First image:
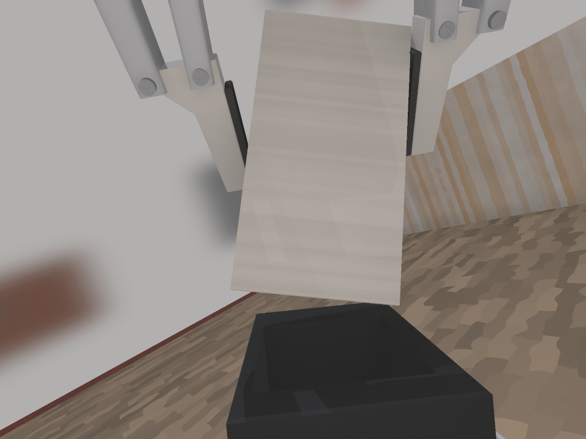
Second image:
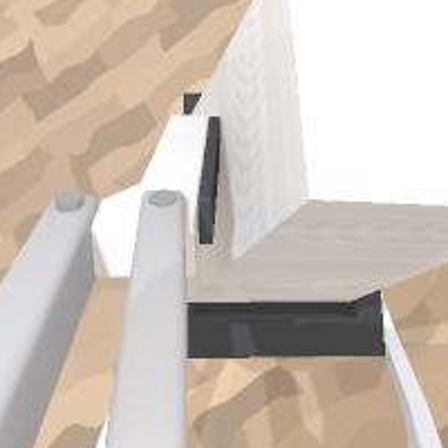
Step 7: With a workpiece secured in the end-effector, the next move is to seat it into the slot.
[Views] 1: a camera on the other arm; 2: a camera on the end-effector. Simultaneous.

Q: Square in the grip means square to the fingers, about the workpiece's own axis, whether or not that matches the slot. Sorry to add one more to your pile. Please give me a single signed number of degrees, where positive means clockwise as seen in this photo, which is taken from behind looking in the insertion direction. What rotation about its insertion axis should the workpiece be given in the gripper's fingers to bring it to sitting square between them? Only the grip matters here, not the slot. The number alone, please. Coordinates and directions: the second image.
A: 3
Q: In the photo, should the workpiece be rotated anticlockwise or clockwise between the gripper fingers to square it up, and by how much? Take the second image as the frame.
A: It should be rotated 3° clockwise between the fingers.
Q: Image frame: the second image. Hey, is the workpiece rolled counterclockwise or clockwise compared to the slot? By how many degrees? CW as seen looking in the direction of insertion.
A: 1° counterclockwise
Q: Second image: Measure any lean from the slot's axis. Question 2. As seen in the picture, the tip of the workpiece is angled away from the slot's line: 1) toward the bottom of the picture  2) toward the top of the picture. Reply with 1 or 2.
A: 1
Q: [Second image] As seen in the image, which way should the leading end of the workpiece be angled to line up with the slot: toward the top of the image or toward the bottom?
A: top
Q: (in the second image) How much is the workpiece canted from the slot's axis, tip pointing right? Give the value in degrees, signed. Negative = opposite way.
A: -11
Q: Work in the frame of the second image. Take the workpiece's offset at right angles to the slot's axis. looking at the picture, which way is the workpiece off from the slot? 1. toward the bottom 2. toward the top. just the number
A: 2
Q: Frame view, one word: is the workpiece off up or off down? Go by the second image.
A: up
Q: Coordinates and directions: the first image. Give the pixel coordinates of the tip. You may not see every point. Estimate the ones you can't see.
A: [308, 292]
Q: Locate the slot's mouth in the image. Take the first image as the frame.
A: [331, 344]
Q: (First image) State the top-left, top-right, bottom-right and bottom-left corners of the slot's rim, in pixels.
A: [263, 326], [380, 314], [437, 373], [250, 393]
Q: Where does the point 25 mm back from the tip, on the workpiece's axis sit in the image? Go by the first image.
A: [314, 220]
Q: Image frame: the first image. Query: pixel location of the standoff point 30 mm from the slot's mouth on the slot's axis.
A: [322, 255]
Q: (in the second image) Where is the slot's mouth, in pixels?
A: [274, 231]
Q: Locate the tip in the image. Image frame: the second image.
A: [263, 213]
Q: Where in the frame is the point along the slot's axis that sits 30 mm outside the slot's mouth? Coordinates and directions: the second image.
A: [291, 221]
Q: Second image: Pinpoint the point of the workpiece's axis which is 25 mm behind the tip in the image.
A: [295, 185]
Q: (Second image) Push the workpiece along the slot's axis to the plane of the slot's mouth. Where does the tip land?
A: [255, 220]
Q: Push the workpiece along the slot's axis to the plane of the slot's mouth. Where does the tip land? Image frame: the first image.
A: [312, 342]
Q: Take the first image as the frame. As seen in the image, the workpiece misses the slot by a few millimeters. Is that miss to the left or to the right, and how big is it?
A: To the left, 6 mm
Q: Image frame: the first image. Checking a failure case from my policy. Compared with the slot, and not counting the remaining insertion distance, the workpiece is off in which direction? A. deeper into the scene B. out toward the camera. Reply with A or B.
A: A
